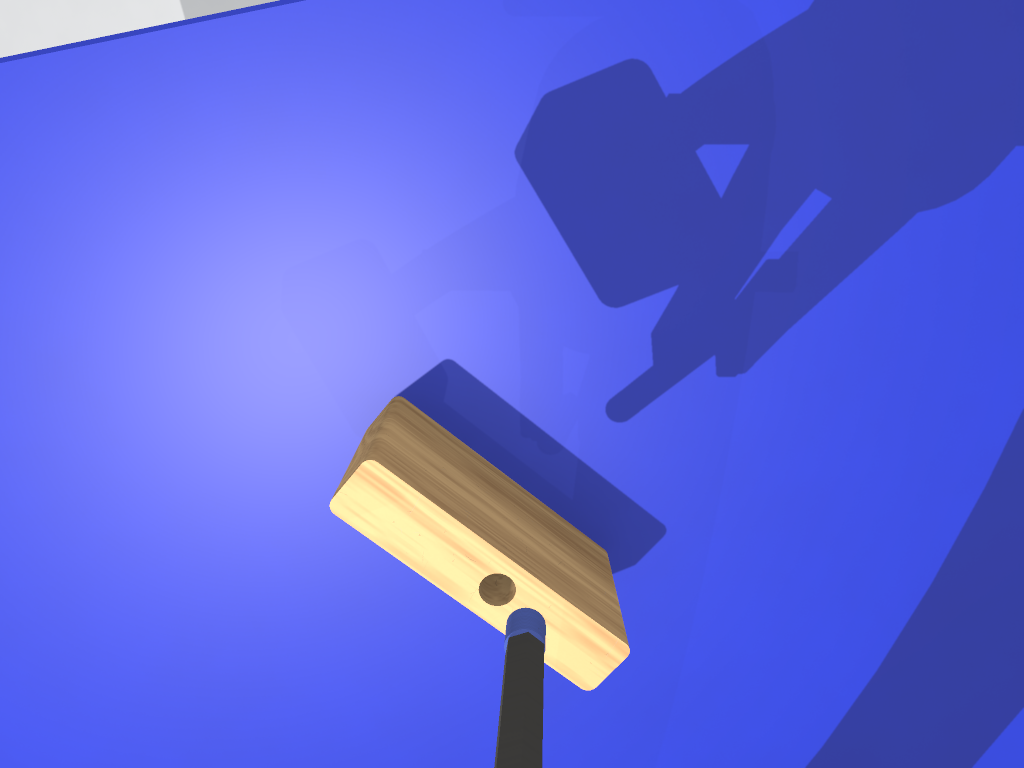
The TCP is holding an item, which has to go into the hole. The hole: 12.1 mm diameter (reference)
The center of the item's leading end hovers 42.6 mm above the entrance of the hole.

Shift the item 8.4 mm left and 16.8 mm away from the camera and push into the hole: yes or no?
No. Swing the item's back end 3° right and 2° away from the camera, pivoting on its leading end. Then make that move, and guide it straight in.
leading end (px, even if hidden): (526, 623)
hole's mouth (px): (497, 589)
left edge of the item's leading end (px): (510, 622)
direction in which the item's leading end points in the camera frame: [0.05, -0.26, 0.96]
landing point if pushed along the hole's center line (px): (523, 543)
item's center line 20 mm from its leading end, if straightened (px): (527, 672)
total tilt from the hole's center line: 4°
